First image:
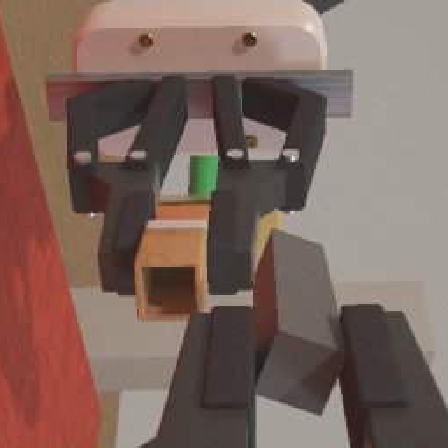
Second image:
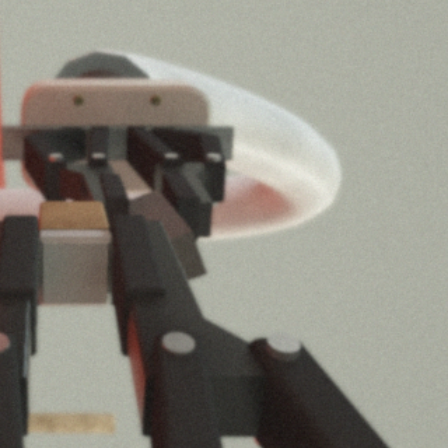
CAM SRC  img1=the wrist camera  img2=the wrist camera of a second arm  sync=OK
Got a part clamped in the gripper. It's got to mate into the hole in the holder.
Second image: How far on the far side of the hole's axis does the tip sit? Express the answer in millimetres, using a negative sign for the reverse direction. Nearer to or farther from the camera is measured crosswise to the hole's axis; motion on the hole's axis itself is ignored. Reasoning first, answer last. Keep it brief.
Tip at (177, 260), hole at (70, 231)
Gap along the axis ≈ 3.5 mm
Pushed straight in, it lands at (180, 266)
Its miss has a component of 64.9 px to the far side
Scale that way ≈ 4.08 px/mm
Offset = 64.9 / 4.08 = 15.9 mm
Final answer: 15.9
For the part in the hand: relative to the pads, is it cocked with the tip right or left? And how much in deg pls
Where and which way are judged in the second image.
0°
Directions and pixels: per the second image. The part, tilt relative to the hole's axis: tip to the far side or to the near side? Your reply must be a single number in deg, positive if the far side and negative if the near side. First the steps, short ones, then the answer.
Tip at (177, 260)
50 mm back along its center line: (147, 213)
If it were straight, that would be at (147, 199)
The difference has a component of 13.3 px to the far side
At about 3.09 px/mm, that's 13.3 / 3.09 = 4.3 mm
Its tail end leans asin(4.3 / 50) = 5° that way, so its tip points to the near side
Final answer: -5
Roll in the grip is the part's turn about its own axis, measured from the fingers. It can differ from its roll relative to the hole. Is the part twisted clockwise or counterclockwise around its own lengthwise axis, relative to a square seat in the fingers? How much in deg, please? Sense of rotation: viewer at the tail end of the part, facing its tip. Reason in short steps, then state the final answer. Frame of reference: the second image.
Across its tip, its midline runs from (155, 268) to (199, 252)
Square in the fingers, that would run from (154, 260) to (201, 260)
So it's rolled about 21° clockwise
Final answer: 21° clockwise
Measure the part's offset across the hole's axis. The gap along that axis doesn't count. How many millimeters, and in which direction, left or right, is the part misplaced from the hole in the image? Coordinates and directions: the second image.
21.7 mm, right
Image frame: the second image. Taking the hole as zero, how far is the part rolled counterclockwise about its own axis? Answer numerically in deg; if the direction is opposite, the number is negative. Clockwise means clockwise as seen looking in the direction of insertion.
-21
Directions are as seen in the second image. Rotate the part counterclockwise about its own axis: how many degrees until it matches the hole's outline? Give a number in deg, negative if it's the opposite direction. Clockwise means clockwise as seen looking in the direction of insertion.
21
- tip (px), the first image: (287, 260)
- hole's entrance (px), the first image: (168, 291)
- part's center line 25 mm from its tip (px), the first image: (292, 305)
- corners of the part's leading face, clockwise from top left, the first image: (272, 227), (322, 245), (303, 292), (253, 275)
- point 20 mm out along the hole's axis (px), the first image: (159, 337)
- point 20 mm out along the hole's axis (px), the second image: (68, 205)
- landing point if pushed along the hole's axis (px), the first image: (287, 253)
